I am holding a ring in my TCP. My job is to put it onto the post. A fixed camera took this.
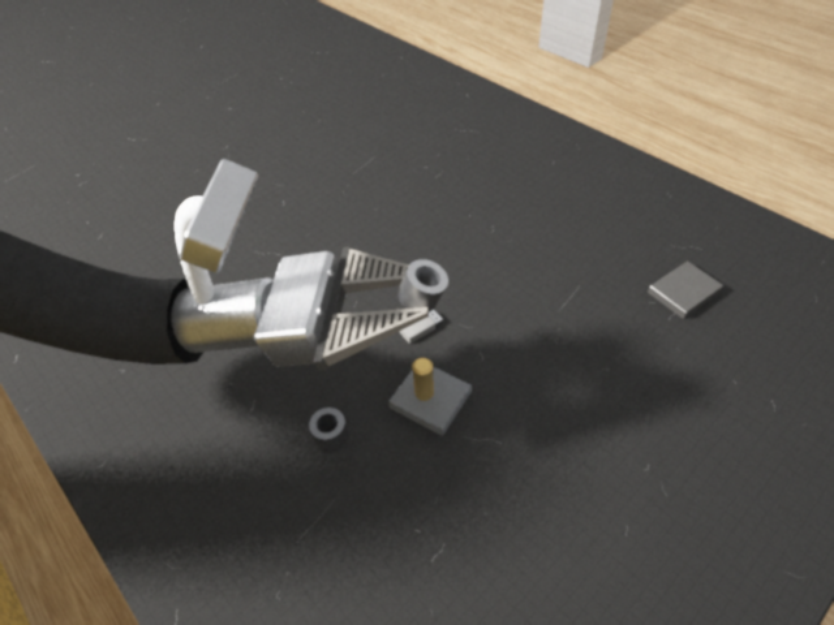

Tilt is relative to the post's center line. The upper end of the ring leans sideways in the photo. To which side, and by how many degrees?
Right, 20°
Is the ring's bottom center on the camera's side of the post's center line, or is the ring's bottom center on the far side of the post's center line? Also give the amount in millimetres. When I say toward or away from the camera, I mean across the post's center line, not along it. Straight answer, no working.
0.3 mm to the camera's side
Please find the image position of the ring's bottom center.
[417, 297]
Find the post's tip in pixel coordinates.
[422, 364]
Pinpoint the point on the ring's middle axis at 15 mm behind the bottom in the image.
[424, 283]
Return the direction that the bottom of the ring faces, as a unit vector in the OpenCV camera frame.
[-0.29, 0.58, 0.76]
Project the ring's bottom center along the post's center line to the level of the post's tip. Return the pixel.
[422, 365]
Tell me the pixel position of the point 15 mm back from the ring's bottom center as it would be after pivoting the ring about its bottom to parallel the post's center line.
[416, 281]
